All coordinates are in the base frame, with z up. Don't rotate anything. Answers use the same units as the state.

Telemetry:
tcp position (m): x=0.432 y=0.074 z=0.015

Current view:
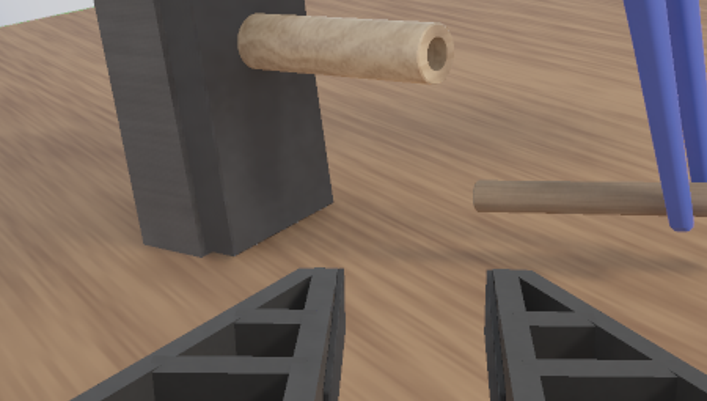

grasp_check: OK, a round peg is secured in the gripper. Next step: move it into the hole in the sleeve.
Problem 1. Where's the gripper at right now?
x=0.432 y=0.074 z=0.015

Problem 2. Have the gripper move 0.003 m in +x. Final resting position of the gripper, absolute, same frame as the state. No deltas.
x=0.435 y=0.074 z=0.015
